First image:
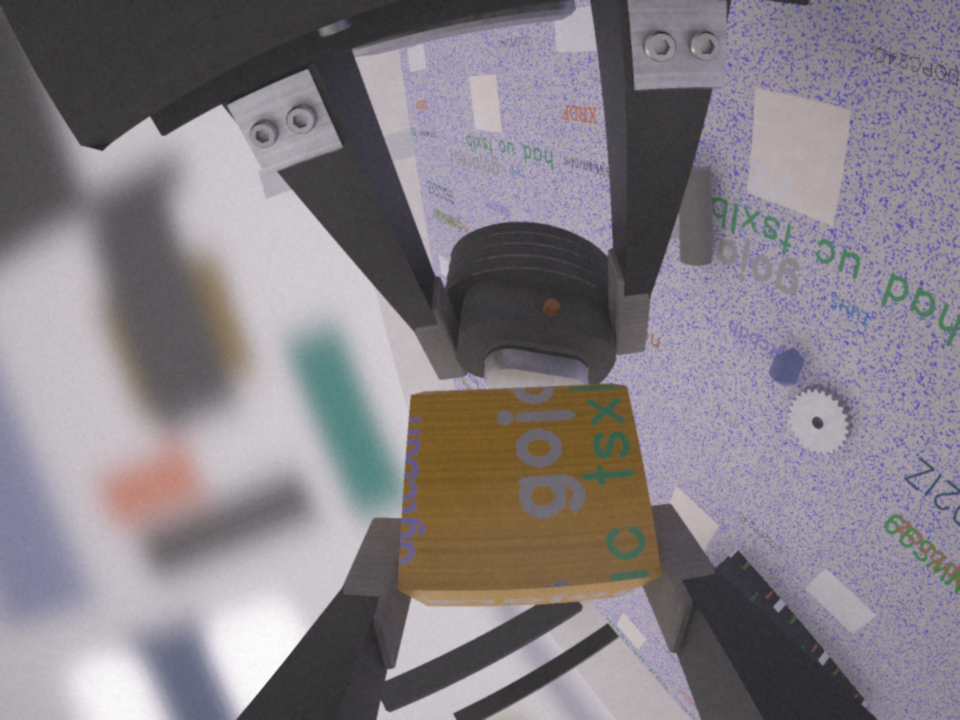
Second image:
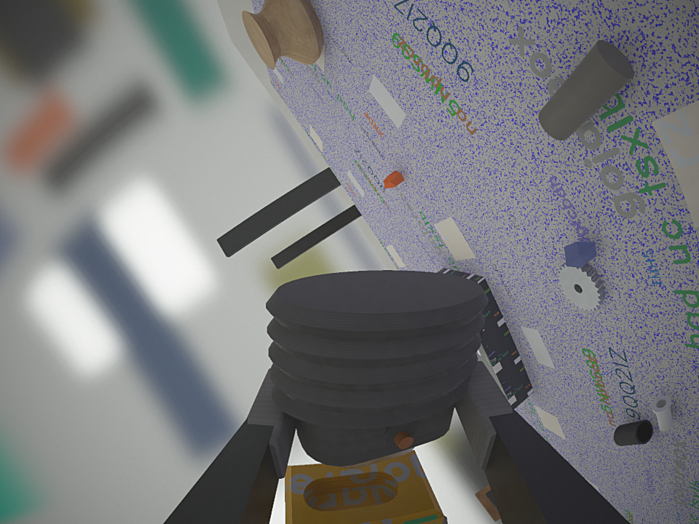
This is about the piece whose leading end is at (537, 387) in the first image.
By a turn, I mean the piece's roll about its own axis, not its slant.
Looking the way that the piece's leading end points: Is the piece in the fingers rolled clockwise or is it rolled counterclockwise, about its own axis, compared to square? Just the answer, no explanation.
Counterclockwise

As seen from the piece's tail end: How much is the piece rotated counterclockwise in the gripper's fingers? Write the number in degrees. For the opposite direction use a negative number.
23

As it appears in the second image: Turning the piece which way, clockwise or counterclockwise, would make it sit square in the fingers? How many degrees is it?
Clockwise, 23 degrees
